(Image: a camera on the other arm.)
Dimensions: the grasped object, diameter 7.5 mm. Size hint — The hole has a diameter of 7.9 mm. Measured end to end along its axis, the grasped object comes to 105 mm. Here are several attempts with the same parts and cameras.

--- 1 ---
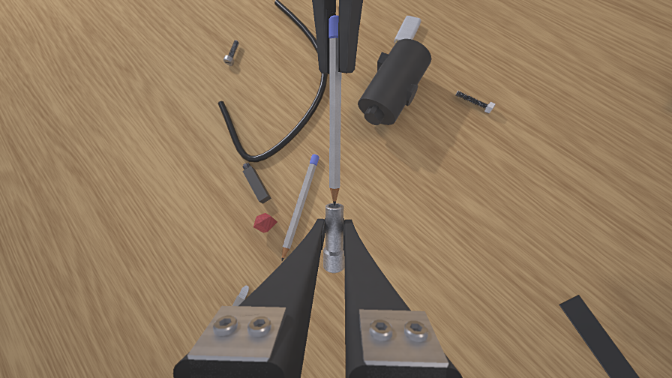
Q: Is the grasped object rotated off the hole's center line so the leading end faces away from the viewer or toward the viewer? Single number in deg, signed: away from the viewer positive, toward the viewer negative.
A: 0.0

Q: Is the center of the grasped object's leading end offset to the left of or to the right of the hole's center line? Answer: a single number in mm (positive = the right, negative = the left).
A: 0.0

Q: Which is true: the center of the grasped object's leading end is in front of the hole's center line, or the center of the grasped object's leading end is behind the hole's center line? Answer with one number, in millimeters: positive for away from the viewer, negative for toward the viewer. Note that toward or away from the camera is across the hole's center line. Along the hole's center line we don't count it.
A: 0.0

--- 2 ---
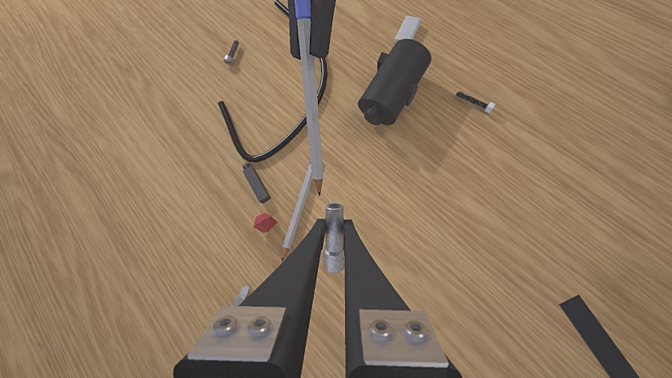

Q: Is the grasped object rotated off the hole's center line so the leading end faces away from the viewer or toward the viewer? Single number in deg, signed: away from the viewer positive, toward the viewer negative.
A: +6.2

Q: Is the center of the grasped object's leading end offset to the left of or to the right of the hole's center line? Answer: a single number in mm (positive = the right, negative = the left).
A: -9.5

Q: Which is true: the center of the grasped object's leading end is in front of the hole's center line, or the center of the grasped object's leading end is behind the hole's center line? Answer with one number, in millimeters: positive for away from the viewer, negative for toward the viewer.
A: -0.6

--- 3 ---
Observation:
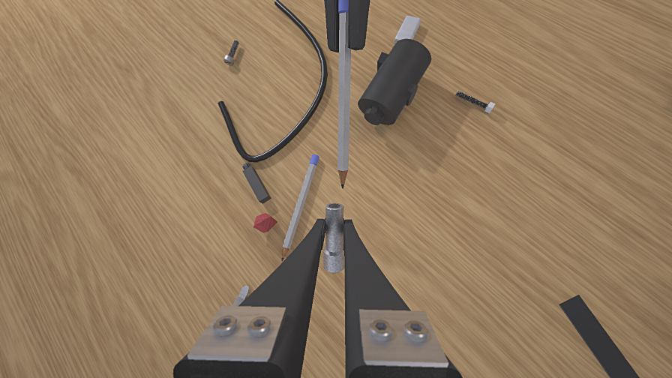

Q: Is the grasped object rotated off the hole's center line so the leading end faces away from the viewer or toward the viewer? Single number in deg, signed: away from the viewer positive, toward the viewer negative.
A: 0.0

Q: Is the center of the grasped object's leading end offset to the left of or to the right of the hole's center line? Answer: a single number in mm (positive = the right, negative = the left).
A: +5.0

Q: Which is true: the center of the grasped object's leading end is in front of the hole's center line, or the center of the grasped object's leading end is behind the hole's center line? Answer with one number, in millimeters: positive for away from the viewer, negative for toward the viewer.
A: -0.5

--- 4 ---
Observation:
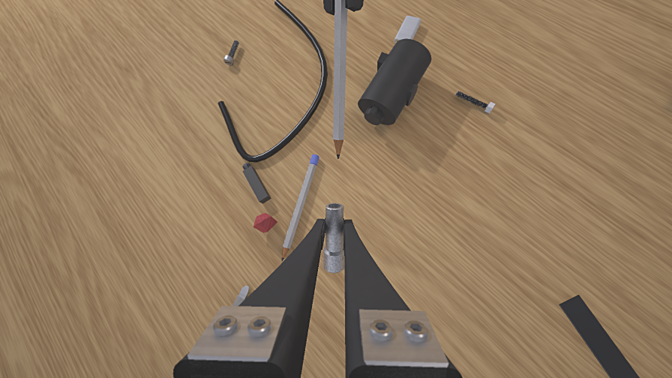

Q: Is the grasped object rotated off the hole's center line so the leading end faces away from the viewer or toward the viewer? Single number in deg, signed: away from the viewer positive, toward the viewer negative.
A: +2.9

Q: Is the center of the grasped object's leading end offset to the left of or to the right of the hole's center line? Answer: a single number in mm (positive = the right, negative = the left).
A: +2.0

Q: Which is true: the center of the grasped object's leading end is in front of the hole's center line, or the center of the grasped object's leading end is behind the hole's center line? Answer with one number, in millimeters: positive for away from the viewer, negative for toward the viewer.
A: +2.9

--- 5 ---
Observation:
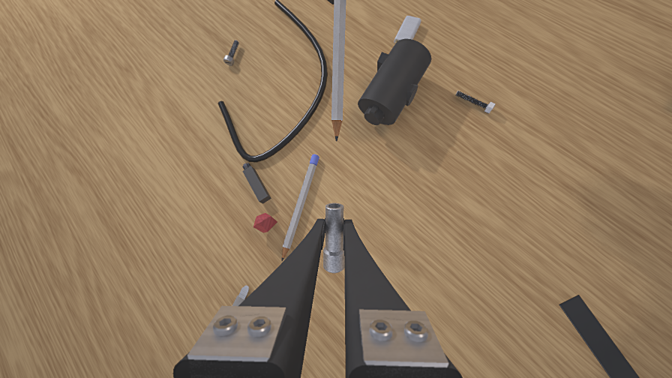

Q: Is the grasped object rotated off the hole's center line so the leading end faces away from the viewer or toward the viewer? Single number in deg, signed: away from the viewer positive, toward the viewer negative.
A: -7.4

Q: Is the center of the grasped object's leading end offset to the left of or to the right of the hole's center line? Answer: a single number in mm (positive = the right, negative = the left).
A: +0.9

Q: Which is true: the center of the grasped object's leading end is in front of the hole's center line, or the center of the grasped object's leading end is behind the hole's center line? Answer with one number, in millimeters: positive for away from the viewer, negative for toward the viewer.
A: +1.5

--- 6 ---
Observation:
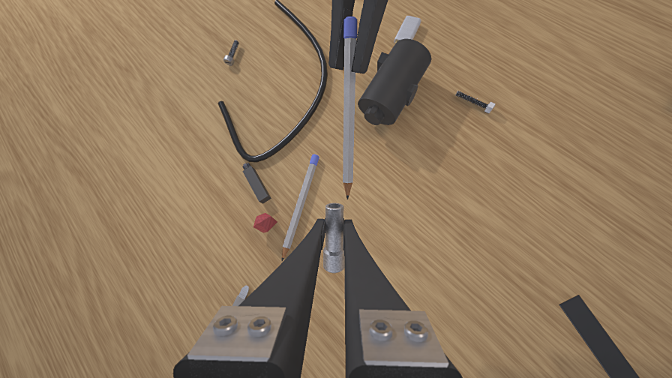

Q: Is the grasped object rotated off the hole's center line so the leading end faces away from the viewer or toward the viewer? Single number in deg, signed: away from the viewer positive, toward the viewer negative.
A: +0.1

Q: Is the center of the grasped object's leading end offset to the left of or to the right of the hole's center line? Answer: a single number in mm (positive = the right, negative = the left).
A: +8.4

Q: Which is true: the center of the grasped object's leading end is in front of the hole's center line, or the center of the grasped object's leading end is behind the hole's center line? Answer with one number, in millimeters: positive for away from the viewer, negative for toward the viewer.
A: +7.4

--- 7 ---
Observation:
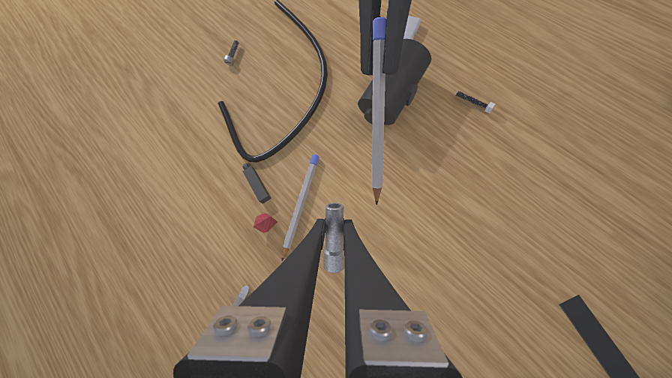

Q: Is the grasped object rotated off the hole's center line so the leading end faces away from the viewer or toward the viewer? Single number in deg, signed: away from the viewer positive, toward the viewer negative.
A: +1.0

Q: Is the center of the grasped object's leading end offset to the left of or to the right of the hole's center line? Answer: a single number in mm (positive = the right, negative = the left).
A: +27.0

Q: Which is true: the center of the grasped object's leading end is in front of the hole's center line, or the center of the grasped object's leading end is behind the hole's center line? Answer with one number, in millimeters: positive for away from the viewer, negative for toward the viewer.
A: +4.6

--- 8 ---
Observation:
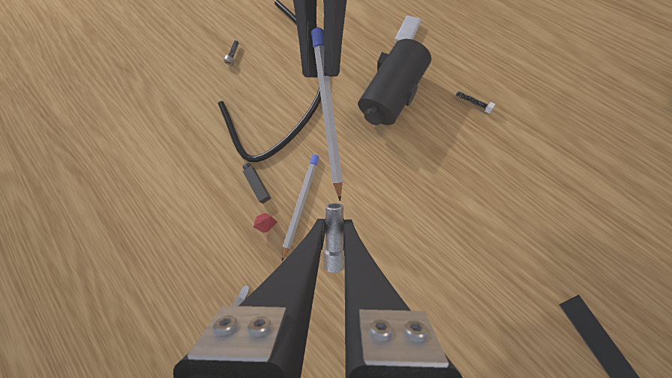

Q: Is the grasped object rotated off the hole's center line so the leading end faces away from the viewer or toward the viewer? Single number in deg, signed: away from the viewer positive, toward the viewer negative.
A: -10.1

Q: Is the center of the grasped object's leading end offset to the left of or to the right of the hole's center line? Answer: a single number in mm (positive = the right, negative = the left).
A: +3.5

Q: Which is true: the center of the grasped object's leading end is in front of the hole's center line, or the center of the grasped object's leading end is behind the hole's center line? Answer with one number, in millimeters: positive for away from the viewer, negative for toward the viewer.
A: +3.1
